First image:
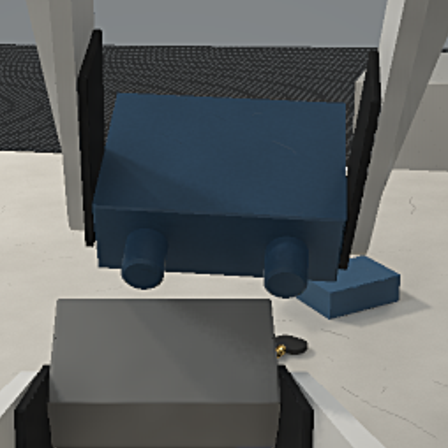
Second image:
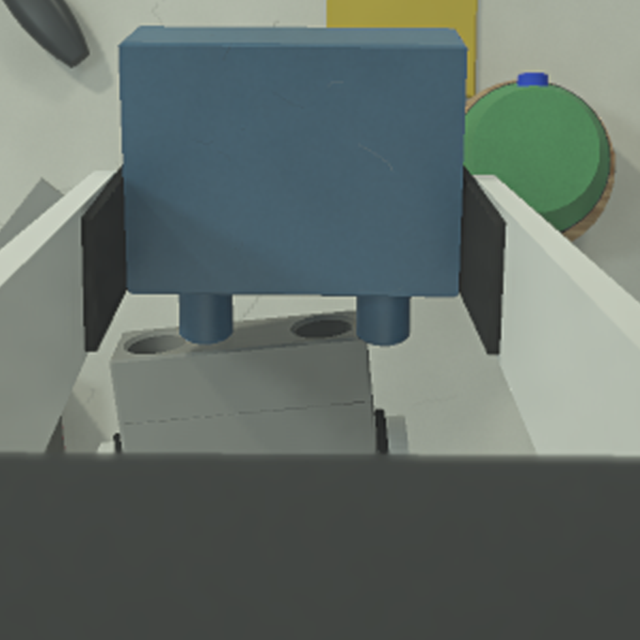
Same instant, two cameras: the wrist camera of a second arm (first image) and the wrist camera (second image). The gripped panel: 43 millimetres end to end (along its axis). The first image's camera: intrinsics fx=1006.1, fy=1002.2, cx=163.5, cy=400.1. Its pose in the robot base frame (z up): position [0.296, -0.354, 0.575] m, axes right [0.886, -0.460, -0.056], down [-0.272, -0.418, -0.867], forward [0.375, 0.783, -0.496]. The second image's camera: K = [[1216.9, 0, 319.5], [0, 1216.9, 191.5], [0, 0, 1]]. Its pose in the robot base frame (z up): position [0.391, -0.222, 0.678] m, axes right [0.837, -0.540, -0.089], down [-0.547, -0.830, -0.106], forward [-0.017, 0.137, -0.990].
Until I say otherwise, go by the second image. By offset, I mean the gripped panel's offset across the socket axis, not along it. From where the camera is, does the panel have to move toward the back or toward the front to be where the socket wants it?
back
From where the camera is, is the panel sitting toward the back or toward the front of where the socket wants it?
front
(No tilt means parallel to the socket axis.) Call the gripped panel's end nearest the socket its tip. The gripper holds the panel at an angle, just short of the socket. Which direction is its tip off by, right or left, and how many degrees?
Left, 6 degrees
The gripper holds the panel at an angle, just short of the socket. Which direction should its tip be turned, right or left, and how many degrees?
Right, 6 degrees
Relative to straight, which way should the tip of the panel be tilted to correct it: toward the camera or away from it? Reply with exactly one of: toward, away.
toward
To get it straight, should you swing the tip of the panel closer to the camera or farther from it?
closer
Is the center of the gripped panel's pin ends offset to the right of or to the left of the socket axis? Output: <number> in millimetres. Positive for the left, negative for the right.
-7.8
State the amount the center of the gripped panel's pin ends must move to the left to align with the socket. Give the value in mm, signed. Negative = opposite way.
7.8
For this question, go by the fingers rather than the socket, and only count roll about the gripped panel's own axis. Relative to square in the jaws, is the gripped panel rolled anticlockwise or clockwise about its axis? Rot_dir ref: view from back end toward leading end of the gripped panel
clockwise
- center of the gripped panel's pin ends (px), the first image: (213, 281)
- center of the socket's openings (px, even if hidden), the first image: (164, 322)
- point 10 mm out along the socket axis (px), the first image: (164, 283)
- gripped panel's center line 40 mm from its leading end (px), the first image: (228, 137)
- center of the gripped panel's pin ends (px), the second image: (294, 336)
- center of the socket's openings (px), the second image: (239, 333)
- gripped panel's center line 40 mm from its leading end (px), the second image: (294, 55)
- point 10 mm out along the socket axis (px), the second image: (232, 269)
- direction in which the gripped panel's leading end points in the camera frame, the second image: [-0.01, 0.96, 0.27]
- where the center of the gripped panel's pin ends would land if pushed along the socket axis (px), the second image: (296, 348)
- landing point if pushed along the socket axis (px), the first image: (213, 288)
